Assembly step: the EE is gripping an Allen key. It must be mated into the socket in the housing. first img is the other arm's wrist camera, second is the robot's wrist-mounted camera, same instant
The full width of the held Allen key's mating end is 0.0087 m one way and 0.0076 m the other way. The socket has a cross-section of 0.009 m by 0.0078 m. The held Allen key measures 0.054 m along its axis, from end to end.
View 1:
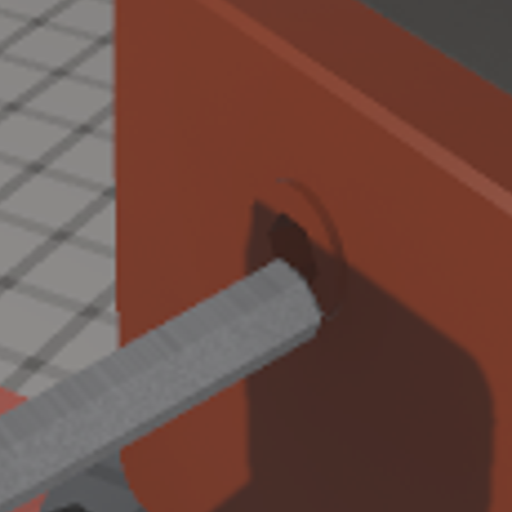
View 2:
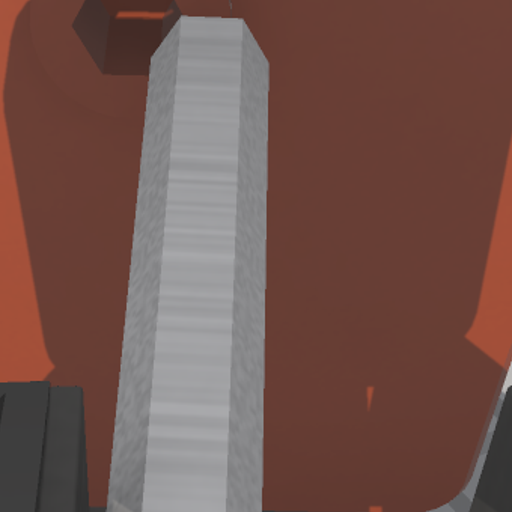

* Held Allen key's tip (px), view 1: (301, 295)
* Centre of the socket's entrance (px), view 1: (292, 253)
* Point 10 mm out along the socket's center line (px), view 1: (211, 282)
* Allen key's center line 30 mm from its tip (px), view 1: (43, 442)
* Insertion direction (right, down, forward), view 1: [0.81, -0.26, 0.53]
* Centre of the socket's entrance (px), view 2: (130, 26)
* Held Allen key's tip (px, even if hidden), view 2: (210, 55)
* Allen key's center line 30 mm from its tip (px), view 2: (190, 398)
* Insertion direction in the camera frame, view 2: [0.02, -0.72, 0.70]
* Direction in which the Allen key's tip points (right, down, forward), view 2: [0.06, -0.86, 0.50]
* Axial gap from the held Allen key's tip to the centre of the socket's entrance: 3.2 mm
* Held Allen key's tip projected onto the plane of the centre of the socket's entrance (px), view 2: (209, 36)
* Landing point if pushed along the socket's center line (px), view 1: (327, 285)
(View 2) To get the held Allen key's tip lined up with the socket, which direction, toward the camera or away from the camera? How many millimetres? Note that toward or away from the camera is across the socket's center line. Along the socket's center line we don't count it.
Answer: Toward, 0.5 mm
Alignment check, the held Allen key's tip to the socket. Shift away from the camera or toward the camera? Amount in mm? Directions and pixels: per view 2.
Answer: Toward, 0.5 mm
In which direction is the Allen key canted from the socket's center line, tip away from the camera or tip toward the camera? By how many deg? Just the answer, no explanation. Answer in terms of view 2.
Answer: Toward, 14 degrees
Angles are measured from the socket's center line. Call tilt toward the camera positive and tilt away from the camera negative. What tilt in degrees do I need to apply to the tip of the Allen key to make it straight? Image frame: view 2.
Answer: -14°
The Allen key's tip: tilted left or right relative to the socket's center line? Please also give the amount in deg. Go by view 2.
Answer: Right, 2 degrees
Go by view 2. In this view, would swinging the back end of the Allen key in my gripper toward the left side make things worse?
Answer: Yes
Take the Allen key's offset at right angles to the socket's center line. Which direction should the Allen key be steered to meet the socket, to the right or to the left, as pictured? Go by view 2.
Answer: It should be steered to the left.
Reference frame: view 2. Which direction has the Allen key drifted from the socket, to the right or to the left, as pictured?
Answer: It has drifted to the right.
